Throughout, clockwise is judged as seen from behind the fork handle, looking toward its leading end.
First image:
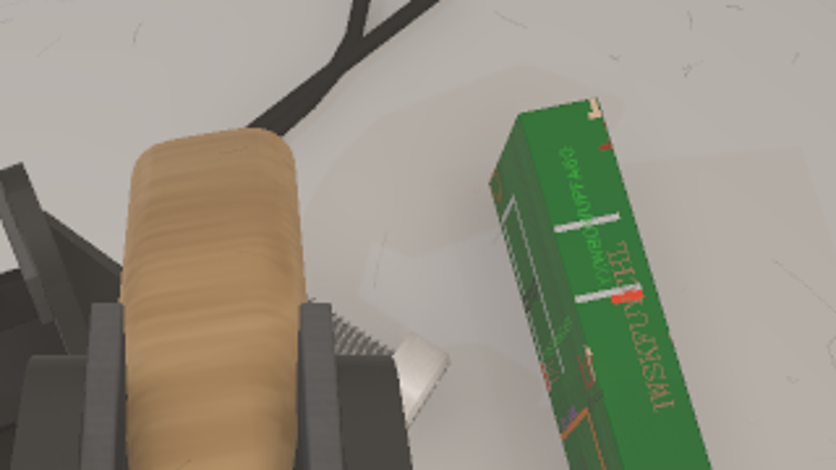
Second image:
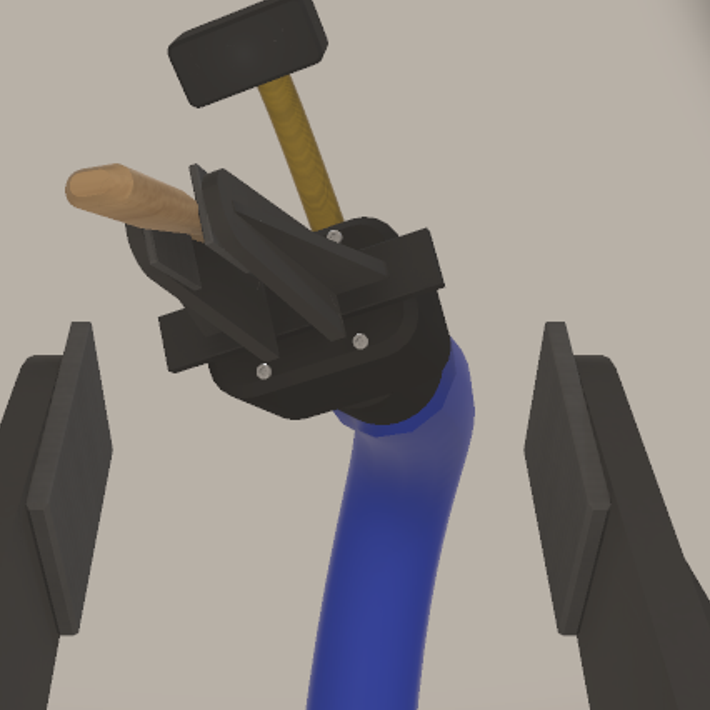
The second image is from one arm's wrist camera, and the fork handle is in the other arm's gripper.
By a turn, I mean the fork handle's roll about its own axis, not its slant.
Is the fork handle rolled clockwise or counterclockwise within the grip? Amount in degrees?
11 deg counterclockwise
